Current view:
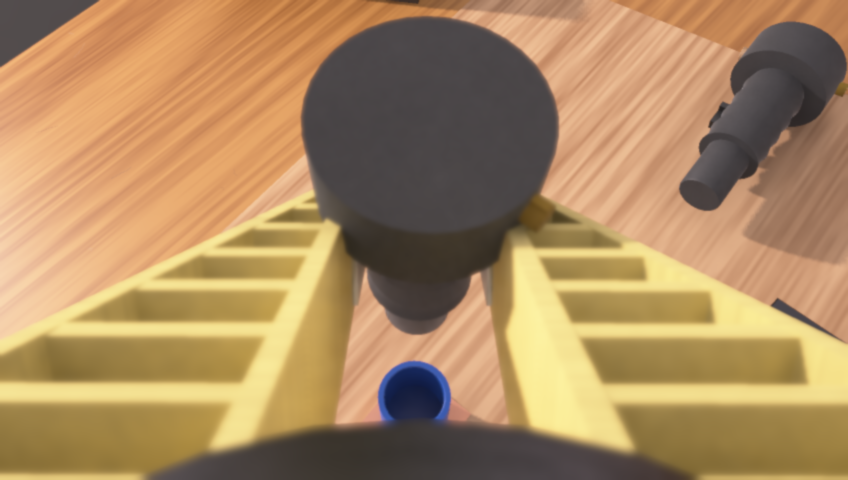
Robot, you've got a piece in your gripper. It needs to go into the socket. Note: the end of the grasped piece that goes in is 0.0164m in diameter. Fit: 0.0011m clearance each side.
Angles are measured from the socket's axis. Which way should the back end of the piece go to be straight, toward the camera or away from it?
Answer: Away from the camera, by 2°.
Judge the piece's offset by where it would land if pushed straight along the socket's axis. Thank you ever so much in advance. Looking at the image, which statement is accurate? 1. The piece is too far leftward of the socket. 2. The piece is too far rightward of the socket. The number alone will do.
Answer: 2
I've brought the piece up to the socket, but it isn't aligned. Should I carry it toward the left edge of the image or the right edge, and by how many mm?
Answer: The left edge, 0.9 mm
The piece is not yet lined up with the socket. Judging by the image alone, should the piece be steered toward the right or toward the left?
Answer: Toward the left
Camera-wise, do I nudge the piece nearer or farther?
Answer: nearer
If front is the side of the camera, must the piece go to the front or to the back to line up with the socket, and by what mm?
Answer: To the front, 9.6 mm.
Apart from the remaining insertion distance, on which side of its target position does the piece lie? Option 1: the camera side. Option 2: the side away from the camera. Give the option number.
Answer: 2
